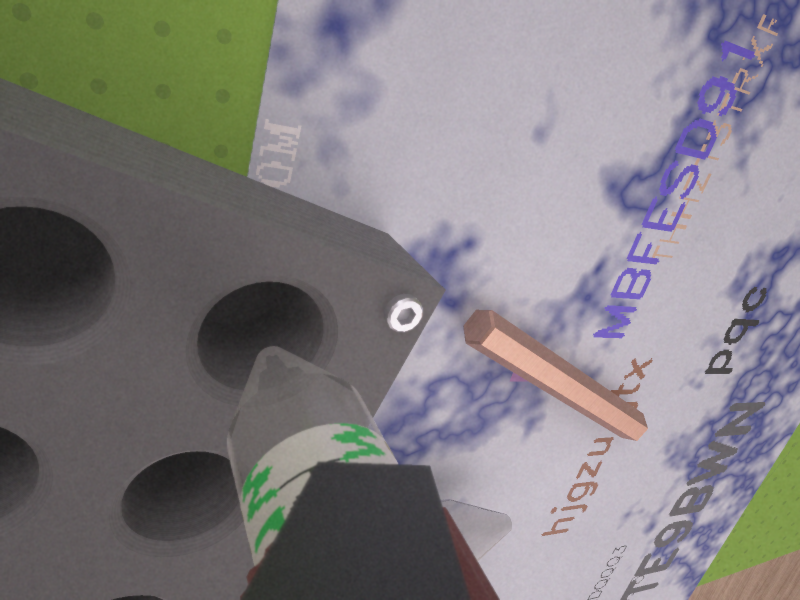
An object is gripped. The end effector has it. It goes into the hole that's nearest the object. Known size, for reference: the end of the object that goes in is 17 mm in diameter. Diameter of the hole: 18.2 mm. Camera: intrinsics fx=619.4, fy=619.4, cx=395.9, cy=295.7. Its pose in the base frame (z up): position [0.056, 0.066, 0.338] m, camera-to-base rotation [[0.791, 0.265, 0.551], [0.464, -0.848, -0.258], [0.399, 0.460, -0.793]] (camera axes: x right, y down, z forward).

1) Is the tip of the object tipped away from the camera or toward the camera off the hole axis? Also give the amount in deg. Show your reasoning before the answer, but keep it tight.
If it were straight, the object would be seen about 36° from end-on
It's seen about 37° from end-on
Its tail end leans 37 - 36 = 1° away from the camera, so its tip points toward the camera
Answer: toward, 1°
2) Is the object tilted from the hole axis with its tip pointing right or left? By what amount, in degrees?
right, 2°
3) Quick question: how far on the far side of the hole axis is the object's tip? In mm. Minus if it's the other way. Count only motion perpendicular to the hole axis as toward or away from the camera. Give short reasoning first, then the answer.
Tip at (271, 358), hole at (265, 344)
Gap along the axis ≈ 1.9 mm
Pushed straight in, it lands at (268, 351)
Its miss has a component of 7.6 px away from the camera
Scale that way ≈ 5.77 px/mm
Offset = 7.6 / 5.77 = 1.3 mm
Answer: +1.3
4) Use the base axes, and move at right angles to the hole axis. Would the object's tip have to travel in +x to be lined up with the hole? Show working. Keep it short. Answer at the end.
Move right ≈ 0.1 mm, along [0.72, 0.69, 0.00]
Move away from the camera ≈ -1.3 mm, along [0.69, -0.72, 0.00]
x: 0.1 × 0.72 + -1.3 × 0.69 = -0.8 mm
Answer: no
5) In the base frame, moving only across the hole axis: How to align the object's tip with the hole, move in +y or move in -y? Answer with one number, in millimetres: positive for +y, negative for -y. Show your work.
Move right ≈ 0.1 mm, along [0.72, 0.69, 0.00]
Move away from the camera ≈ -1.3 mm, along [0.69, -0.72, 0.00]
y: 0.1 × 0.69 + -1.3 × -0.72 = 1.0 mm
Answer: +1.0
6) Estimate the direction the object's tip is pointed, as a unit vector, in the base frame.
[0.01, 0.04, -1.00]
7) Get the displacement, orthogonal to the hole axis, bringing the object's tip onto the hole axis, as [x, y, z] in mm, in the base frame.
[-0.8, 1.0, 0.0]
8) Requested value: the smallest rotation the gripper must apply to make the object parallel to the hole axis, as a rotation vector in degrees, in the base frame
[-2, 0, 0]
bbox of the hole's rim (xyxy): [198, 287, 326, 397]
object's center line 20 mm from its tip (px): (309, 458)
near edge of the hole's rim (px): (242, 293)
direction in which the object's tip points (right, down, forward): [-0.38, -0.49, 0.79]
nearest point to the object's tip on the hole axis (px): (268, 351)
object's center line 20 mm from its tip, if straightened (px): (312, 453)
